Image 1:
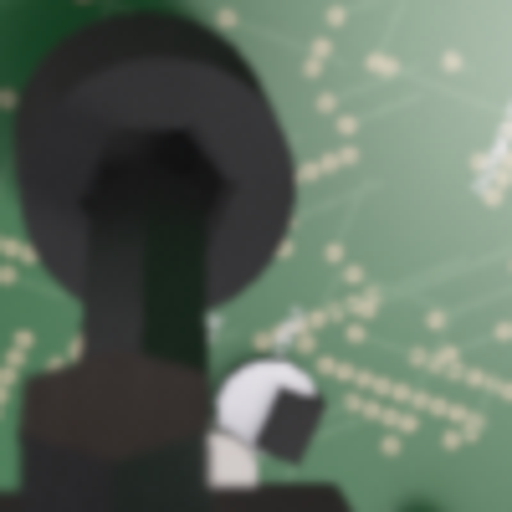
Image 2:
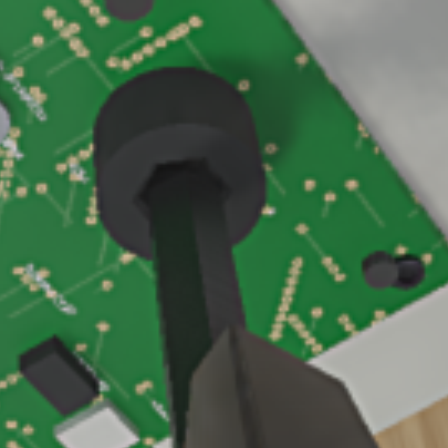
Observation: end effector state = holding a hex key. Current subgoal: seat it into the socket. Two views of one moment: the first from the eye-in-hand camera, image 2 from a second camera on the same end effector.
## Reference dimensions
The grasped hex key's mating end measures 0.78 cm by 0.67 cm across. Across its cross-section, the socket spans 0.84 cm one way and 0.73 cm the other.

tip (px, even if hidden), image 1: (149, 217)
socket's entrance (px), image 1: (158, 192)
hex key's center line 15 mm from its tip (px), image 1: (145, 340)
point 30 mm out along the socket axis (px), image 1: (220, 407)
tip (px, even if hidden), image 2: (184, 204)
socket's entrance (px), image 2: (182, 196)
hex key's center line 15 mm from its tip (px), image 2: (196, 290)
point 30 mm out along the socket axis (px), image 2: (212, 422)
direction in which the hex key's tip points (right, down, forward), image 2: [-0.08, -0.36, 0.93]
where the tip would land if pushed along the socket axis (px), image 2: (181, 187)
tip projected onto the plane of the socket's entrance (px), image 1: (145, 201)

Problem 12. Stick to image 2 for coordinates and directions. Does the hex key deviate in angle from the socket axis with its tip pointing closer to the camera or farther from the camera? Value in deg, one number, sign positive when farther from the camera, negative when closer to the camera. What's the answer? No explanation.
+7.9

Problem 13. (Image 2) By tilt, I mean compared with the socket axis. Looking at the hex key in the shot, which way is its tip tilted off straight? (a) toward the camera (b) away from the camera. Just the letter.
b

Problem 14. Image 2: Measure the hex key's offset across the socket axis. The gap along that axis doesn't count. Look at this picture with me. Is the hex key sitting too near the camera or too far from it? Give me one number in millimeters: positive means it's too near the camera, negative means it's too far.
+1 mm

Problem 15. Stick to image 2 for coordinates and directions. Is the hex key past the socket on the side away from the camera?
No

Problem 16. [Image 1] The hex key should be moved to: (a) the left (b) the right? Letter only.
b

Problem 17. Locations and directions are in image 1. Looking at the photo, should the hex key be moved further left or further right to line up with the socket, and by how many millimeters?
Further right, 1 mm
